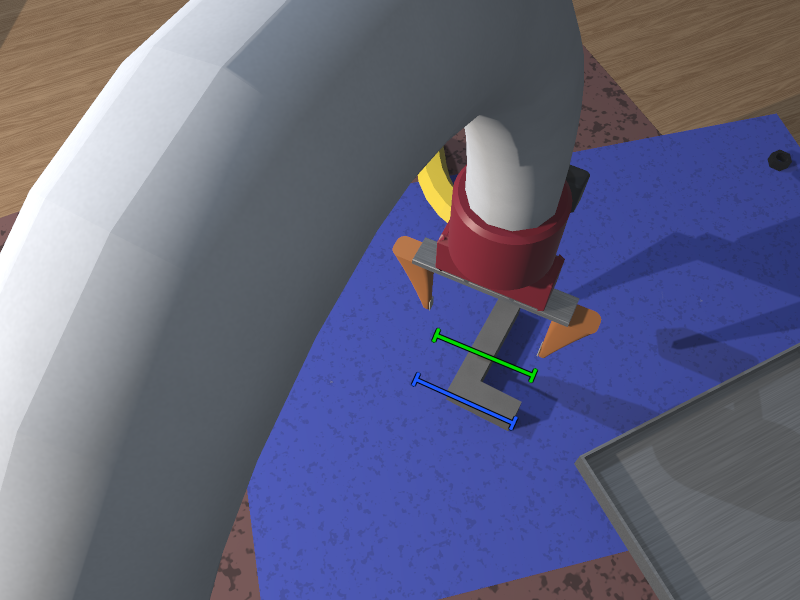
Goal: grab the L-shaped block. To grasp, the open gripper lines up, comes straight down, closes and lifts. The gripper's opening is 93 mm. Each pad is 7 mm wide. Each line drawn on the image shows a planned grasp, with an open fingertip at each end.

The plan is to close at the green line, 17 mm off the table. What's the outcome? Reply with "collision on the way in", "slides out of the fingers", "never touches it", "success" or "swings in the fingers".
success
